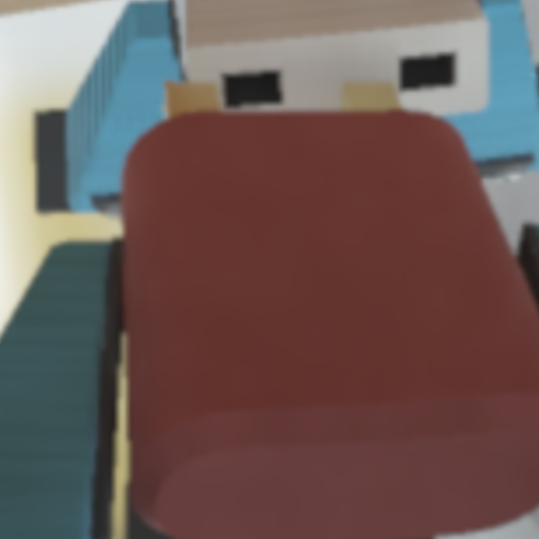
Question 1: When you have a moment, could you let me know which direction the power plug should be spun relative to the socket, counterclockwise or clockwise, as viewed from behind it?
Counterclockwise
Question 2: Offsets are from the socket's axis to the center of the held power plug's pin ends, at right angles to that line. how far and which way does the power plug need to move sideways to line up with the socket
7.8 mm right
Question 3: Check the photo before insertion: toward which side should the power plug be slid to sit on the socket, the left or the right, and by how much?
The right, 7.8 mm
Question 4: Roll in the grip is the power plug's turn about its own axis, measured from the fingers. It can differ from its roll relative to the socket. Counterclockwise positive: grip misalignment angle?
-4°
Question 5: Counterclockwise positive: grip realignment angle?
+4°
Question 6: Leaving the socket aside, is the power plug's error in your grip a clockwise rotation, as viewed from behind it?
Yes
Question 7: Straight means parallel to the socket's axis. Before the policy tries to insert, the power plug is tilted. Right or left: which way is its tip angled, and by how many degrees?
Left, 3 degrees
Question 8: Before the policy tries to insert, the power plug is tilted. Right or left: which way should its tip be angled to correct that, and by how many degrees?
Right, 3 degrees
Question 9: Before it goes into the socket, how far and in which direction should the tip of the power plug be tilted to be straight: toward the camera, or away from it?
4° away from the camera
